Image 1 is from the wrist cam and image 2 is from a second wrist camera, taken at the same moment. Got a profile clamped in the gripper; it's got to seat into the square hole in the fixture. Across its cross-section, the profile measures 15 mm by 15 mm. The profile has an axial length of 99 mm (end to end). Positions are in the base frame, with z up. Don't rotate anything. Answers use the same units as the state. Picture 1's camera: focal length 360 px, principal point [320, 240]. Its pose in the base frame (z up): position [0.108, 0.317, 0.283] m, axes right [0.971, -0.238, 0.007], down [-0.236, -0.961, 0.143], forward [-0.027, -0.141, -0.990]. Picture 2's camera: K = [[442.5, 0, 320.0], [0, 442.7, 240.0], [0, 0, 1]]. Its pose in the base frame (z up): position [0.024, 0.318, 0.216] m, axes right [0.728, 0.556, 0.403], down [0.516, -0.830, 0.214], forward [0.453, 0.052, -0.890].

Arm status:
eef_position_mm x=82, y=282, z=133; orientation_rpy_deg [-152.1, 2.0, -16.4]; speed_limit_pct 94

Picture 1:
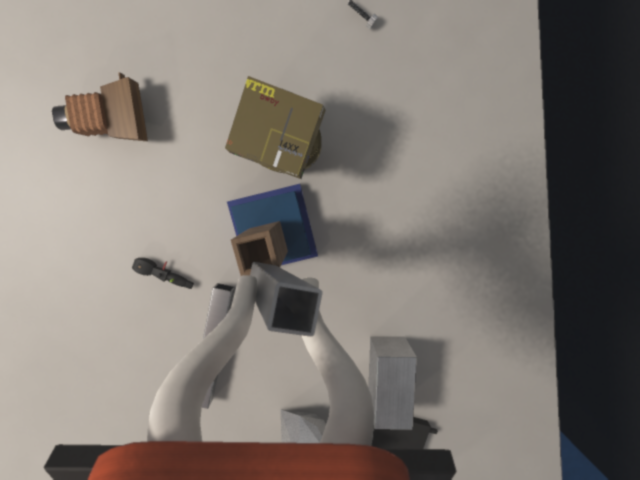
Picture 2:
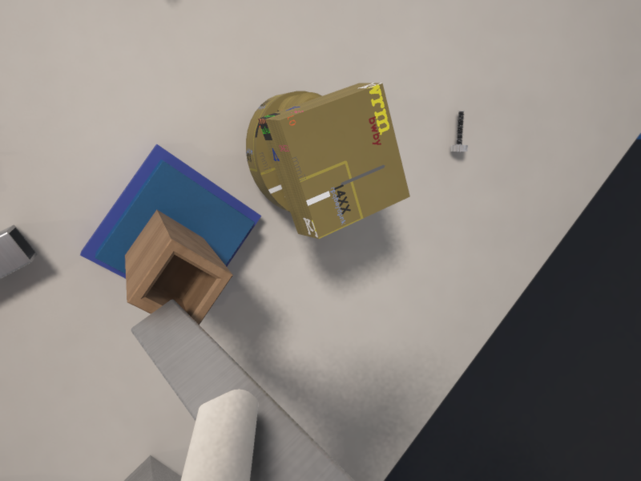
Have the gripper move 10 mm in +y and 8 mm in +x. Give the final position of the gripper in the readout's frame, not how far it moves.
x=90, y=292, z=133

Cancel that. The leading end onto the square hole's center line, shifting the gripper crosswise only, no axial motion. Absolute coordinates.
x=80, y=295, z=133
